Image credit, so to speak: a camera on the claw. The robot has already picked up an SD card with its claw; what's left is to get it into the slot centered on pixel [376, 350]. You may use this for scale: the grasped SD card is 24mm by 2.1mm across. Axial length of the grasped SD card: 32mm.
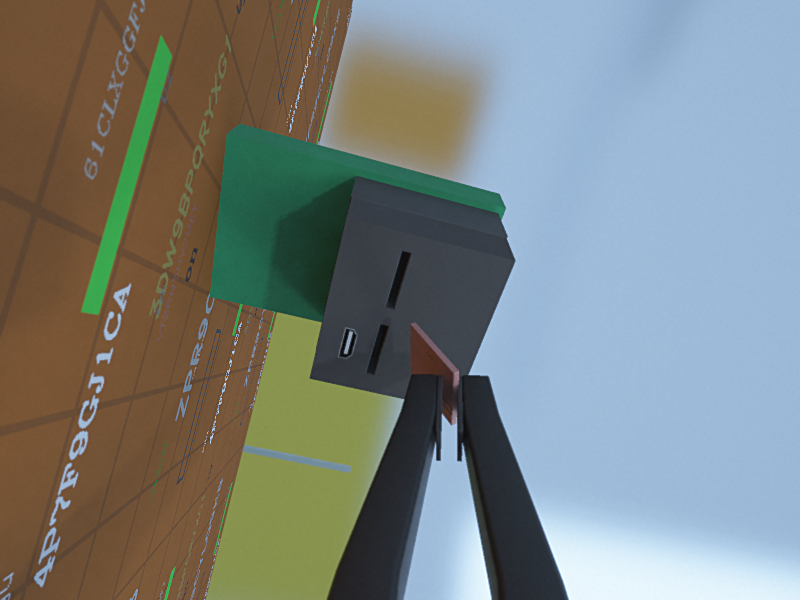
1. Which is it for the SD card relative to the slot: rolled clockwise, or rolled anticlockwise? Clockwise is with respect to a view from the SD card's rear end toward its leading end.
anticlockwise
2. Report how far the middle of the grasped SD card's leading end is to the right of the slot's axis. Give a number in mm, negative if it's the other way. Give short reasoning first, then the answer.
Leading end at [412, 348], slot at [376, 350]
Gap along the axis ≈ 12.6 mm
Pushed straight in, it lands at [412, 330]
Its miss has a component of 34.8 px to the right
Scale that way ≈ 2.44 px/mm
Offset = 34.8 / 2.44 = 14.3 mm
Answer: 14.3
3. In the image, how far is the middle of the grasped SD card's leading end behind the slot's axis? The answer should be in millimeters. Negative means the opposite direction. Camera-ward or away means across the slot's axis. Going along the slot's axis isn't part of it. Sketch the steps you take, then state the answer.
Leading end at [412, 348], slot at [376, 350]
Gap along the axis ≈ 12.6 mm
Pushed straight in, it lands at [412, 330]
Its miss has a component of 20.9 px toward the viewer
Scale that way ≈ 2.04 px/mm
Offset = 20.9 / 2.04 = 10.2 mm
Answer: -10.2
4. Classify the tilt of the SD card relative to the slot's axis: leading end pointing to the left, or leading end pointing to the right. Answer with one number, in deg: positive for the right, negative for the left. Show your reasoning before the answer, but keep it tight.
Leading end at [412, 348]
30 mm back along its center line: [452, 396]
If it were straight, that would be at [413, 398]
The difference has a component of 39.4 px to the right
At about 2.94 px/mm, that's 39.4 / 2.94 = 13.4 mm
Its rear end leans asin(13.4 / 30) = 27° that way, so its leading end points to the left
Answer: -27
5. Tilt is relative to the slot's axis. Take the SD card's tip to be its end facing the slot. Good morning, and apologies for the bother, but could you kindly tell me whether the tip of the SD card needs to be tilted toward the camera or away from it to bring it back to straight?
Away
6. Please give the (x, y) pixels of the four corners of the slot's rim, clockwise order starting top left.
[380, 324], [388, 326], [373, 374], [366, 373]
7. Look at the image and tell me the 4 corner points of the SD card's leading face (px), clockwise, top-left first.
[410, 323], [415, 322], [415, 371], [410, 373]
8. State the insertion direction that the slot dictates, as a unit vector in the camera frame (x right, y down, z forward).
[0.01, -0.50, 0.87]
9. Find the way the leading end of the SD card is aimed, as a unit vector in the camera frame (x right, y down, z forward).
[-0.44, -0.49, 0.76]
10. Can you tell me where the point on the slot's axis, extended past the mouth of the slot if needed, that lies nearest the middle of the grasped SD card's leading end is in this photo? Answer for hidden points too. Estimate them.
[375, 368]
